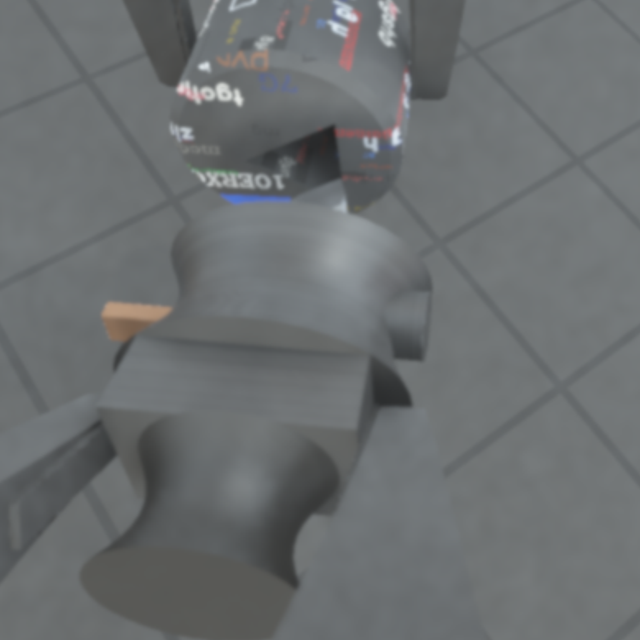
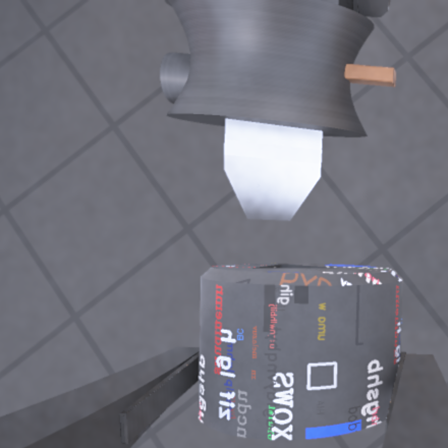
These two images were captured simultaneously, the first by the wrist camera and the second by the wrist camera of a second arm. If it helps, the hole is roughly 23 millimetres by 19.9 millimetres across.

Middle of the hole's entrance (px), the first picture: (308, 164)
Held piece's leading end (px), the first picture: (328, 197)
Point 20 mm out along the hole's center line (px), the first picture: (291, 235)
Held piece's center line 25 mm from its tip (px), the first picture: (298, 287)
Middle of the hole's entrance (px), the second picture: (293, 266)
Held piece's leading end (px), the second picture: (266, 218)
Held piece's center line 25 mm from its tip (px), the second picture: (270, 115)
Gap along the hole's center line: 12 mm
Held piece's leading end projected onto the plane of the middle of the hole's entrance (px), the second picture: (265, 266)
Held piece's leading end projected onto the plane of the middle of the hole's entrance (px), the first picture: (337, 155)

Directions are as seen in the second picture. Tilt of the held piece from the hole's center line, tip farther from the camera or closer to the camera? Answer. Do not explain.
Farther

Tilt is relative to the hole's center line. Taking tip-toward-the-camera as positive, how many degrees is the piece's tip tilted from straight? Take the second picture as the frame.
-7 degrees

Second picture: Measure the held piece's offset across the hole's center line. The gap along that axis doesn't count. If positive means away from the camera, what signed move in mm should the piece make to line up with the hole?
+1 mm

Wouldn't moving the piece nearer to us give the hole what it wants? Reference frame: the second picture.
No

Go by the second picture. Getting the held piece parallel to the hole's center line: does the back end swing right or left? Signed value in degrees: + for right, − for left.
-1

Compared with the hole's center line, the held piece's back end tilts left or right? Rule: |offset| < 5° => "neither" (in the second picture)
neither

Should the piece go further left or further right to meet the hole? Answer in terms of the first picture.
left

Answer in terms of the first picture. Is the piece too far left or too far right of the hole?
right
